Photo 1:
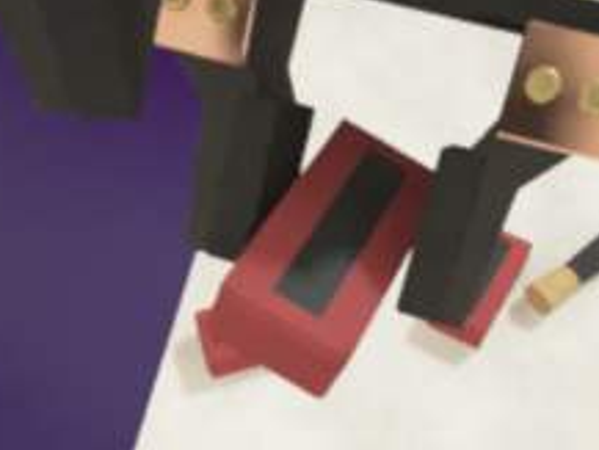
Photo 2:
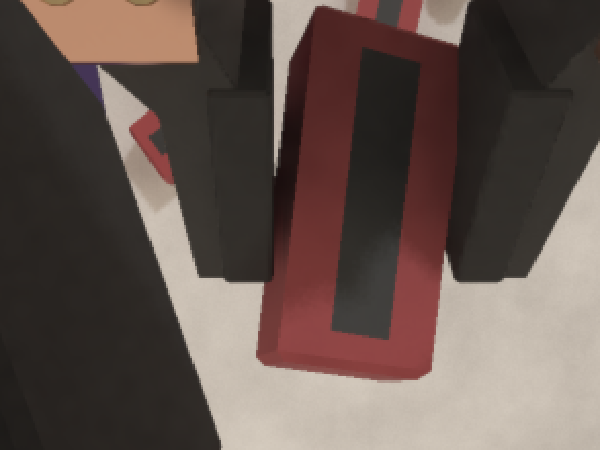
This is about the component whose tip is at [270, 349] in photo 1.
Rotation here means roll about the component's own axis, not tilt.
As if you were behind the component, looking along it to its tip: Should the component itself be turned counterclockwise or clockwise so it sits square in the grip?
Clockwise
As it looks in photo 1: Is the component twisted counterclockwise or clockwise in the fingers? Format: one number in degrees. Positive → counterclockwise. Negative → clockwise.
-15
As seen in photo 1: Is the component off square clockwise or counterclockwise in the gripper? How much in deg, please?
Clockwise, 15°
